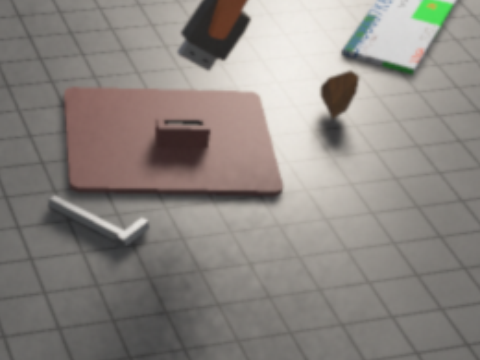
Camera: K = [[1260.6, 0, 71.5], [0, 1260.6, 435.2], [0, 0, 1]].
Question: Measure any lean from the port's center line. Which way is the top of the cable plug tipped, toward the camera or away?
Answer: away
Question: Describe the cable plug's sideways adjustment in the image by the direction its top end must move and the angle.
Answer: Left, 27°
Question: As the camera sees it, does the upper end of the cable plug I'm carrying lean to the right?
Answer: Yes
